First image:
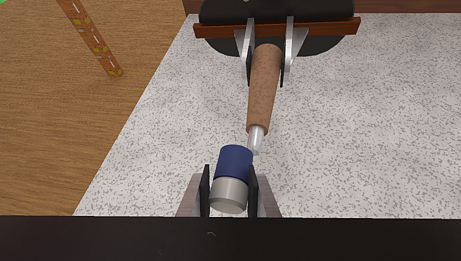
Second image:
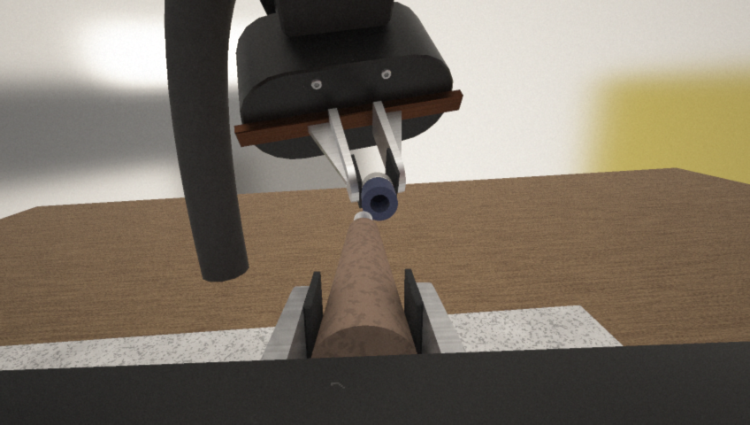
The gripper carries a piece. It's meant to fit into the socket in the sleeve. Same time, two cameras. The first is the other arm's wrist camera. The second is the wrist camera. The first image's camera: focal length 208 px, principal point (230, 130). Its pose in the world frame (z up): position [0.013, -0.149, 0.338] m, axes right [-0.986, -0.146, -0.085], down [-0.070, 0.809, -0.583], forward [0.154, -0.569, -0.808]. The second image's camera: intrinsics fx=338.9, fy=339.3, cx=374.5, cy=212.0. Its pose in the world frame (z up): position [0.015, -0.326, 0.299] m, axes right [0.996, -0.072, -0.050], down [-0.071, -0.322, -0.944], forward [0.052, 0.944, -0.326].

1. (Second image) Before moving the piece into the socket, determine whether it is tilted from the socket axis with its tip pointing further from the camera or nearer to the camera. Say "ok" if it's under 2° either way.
ok
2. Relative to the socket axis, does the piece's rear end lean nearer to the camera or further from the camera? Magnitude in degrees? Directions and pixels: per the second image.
0°
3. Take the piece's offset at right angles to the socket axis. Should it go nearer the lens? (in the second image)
Yes
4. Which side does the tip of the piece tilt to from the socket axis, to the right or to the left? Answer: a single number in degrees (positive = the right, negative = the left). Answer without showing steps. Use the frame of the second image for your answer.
0
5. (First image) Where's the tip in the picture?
(253, 152)
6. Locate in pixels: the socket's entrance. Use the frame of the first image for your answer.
(236, 154)
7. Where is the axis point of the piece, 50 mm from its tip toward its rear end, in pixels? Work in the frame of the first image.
(263, 83)
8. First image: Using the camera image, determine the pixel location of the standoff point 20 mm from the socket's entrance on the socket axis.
(243, 120)
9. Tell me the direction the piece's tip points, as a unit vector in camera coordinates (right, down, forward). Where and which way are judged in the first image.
[-0.19, 0.78, -0.60]
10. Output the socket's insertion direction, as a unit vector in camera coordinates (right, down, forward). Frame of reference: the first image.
[-0.18, 0.78, -0.60]
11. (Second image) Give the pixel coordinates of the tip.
(363, 217)
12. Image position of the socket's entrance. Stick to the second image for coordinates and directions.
(379, 204)
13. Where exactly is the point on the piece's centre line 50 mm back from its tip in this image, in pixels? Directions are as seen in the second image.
(363, 289)
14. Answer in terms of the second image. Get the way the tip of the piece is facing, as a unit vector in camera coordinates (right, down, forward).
[-0.04, -0.36, 0.93]
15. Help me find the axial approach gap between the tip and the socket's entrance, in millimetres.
4.1 mm
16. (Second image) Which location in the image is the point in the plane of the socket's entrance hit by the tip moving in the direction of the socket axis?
(363, 214)
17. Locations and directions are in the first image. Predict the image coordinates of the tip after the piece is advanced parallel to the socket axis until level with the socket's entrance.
(252, 160)
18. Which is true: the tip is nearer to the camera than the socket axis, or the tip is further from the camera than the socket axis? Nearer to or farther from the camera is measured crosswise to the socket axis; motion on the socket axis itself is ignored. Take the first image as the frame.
further
